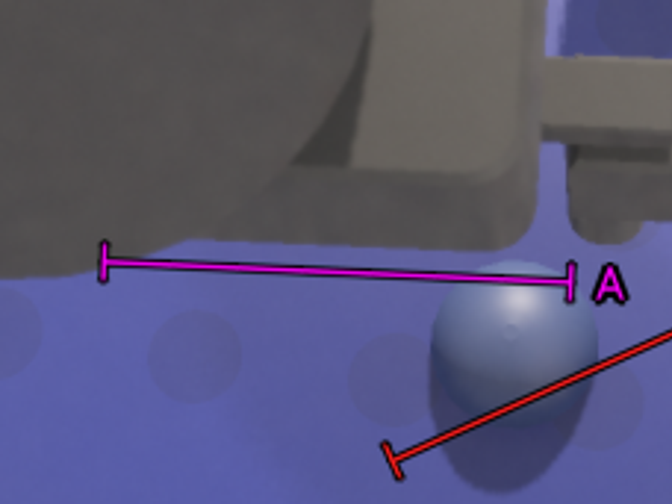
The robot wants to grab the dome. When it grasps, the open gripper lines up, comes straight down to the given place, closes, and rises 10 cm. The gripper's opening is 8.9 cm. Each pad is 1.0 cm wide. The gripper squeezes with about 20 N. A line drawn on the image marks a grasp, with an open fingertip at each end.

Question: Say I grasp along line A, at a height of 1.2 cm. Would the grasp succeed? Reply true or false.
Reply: false
